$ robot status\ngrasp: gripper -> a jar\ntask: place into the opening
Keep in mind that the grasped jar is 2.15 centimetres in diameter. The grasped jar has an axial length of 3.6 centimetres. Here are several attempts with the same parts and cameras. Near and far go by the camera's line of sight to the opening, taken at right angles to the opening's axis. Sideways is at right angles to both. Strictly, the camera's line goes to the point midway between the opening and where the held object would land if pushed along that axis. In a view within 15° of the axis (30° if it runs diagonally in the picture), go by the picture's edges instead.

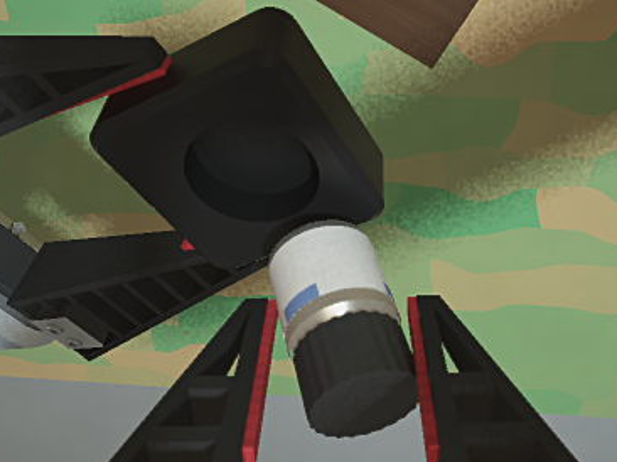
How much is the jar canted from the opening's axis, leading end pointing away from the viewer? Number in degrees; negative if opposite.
4

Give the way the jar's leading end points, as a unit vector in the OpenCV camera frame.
[-0.25, -0.68, 0.69]

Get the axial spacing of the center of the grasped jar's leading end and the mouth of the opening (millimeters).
4.5 mm

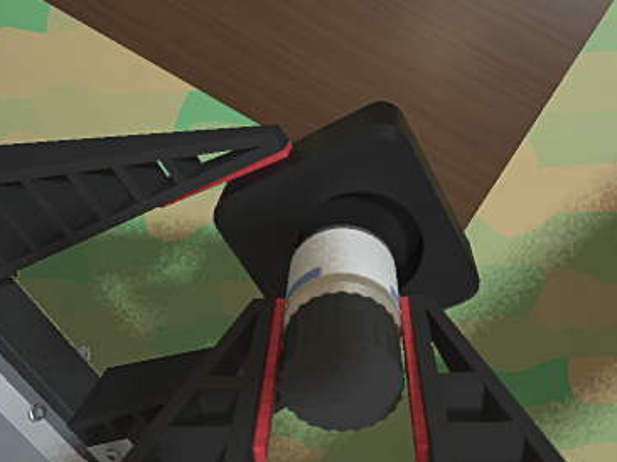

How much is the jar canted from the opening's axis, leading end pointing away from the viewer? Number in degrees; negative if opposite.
-1

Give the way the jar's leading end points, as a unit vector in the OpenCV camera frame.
[0.01, -0.48, 0.88]

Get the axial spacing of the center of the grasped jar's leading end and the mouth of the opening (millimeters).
0.5 mm

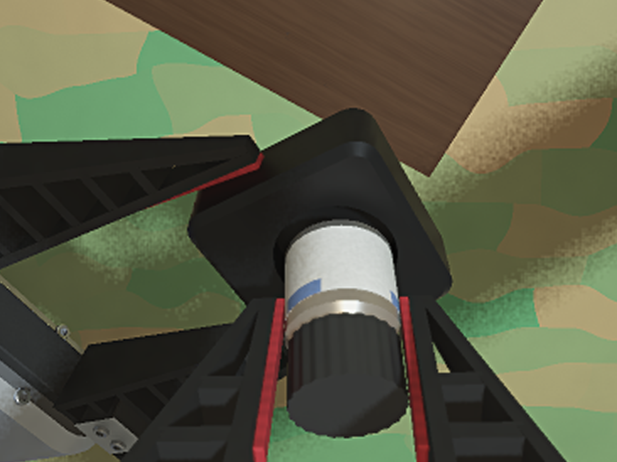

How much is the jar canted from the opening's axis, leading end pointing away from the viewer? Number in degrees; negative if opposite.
-8

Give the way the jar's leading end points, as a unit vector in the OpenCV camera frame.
[-0.05, -0.69, 0.73]

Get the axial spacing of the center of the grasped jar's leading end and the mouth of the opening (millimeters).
1.4 mm

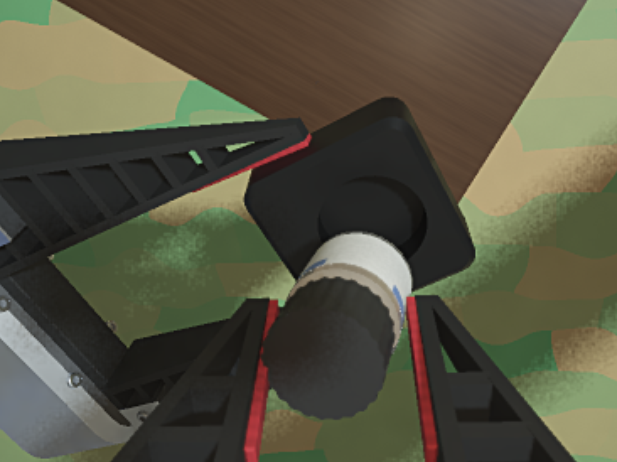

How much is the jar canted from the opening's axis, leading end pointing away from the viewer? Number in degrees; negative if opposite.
11

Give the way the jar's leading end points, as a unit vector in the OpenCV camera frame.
[0.21, -0.31, 0.93]

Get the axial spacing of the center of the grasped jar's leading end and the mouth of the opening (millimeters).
21.4 mm

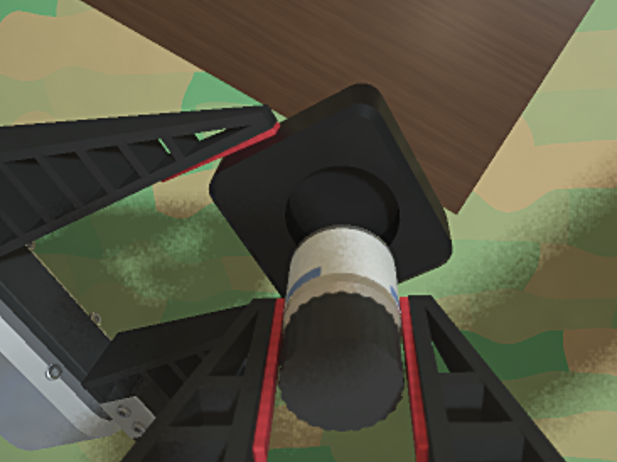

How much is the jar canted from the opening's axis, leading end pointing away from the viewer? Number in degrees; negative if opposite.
1

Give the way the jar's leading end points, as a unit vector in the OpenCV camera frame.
[0.01, -0.48, 0.88]

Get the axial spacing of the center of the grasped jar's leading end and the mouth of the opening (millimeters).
15.4 mm

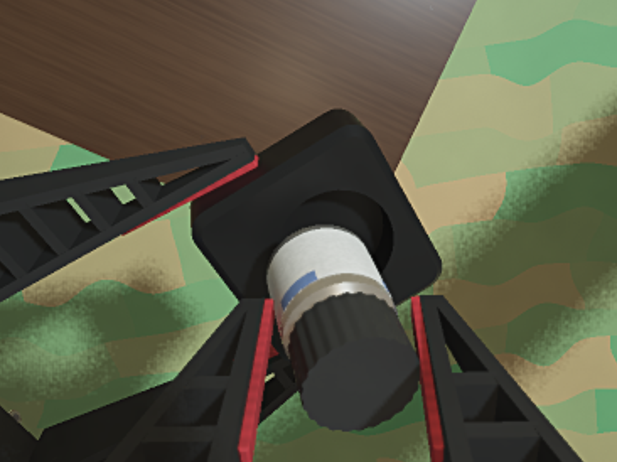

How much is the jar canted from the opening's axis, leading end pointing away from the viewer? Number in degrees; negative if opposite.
-7

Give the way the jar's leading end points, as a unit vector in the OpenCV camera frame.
[-0.24, -0.49, 0.84]

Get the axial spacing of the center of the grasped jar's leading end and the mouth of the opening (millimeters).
6.8 mm

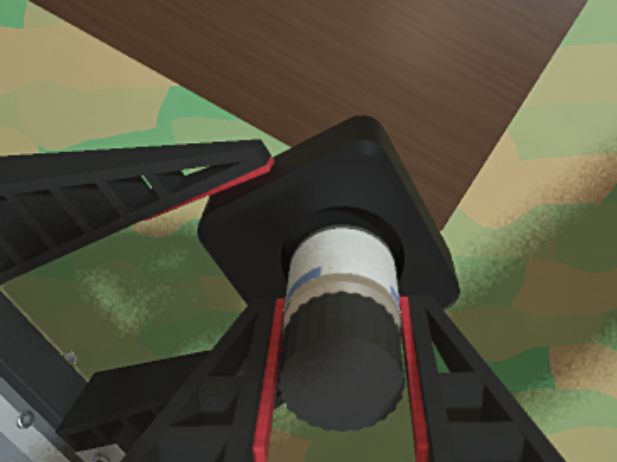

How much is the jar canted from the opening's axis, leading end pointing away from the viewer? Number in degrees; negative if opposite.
0

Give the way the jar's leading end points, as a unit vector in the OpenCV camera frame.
[0.01, -0.48, 0.88]

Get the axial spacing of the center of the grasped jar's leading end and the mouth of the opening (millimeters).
1.5 mm

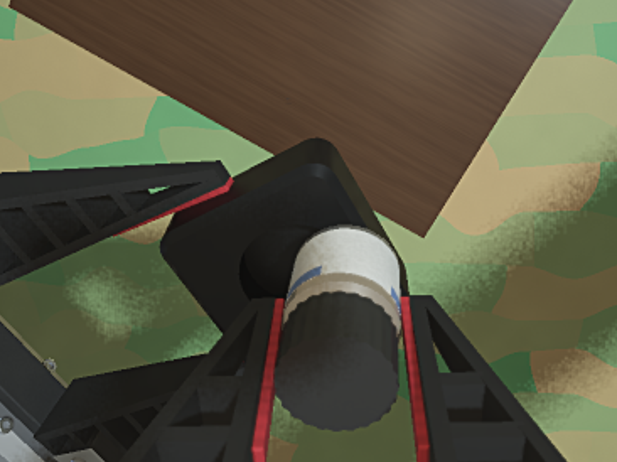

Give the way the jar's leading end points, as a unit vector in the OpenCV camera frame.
[0.06, -0.47, 0.88]

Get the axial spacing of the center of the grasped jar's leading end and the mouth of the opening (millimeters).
6.6 mm
